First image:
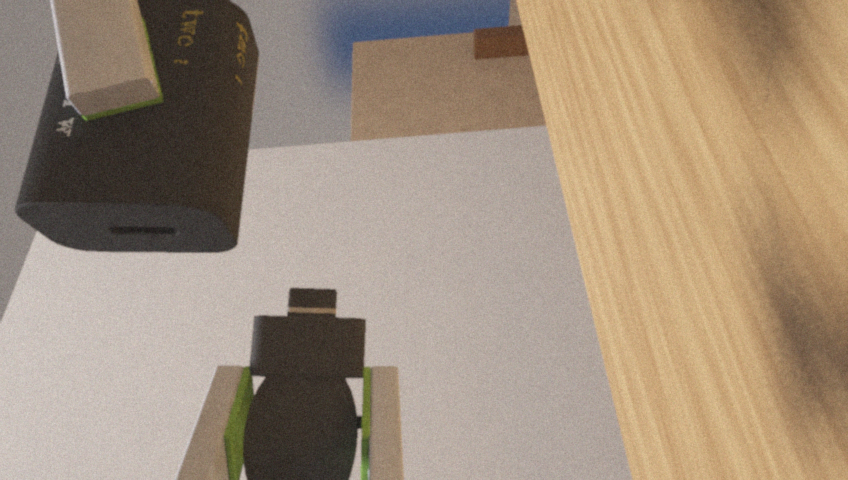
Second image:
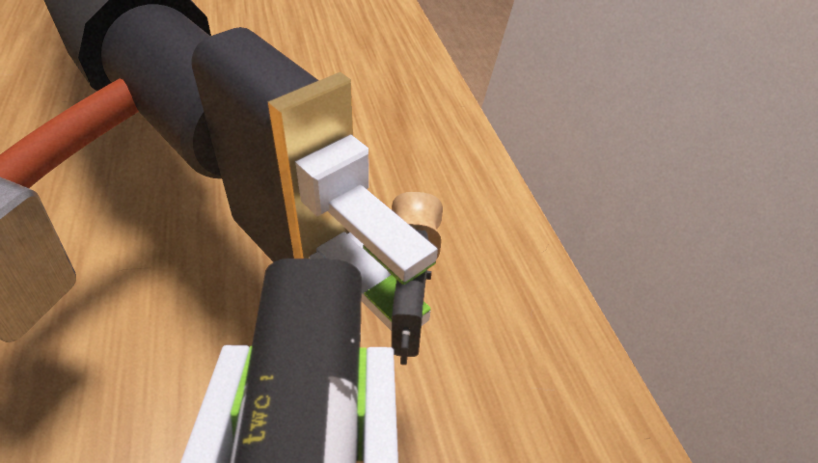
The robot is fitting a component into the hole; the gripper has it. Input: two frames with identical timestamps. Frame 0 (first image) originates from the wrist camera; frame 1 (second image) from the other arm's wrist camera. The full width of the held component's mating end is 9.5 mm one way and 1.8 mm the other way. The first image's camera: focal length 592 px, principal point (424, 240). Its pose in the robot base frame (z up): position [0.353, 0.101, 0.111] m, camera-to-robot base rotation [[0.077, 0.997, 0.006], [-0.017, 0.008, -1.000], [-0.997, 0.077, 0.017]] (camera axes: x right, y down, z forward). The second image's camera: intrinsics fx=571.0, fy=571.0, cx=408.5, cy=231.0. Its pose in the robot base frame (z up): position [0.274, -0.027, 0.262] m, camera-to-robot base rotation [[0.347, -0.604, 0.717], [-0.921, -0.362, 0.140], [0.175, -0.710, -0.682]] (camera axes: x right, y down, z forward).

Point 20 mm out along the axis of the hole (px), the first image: (122, 351)
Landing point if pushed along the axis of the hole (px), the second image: (404, 366)
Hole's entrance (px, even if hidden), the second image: (315, 308)
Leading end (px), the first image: (313, 289)
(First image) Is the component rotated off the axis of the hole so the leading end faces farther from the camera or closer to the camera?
Closer
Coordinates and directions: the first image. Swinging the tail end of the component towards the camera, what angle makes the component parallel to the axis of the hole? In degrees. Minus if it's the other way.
6.0
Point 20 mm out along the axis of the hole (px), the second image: (322, 242)
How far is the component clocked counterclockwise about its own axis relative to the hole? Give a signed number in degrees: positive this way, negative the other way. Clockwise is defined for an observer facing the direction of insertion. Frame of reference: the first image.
-1.9
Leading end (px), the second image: (403, 356)
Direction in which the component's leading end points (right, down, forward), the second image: [-0.07, 0.74, -0.67]
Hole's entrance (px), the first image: (144, 231)
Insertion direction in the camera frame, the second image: [0.03, 0.73, -0.68]
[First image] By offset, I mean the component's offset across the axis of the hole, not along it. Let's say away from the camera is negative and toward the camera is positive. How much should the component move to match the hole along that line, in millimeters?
+14.3 mm
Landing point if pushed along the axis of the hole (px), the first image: (314, 274)
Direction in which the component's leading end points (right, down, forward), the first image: [0.01, -0.96, 0.29]
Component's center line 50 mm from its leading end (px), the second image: (416, 219)
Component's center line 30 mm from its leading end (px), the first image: (302, 447)
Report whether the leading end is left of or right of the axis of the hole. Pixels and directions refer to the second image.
Right
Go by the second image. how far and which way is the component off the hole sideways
21.7 mm right
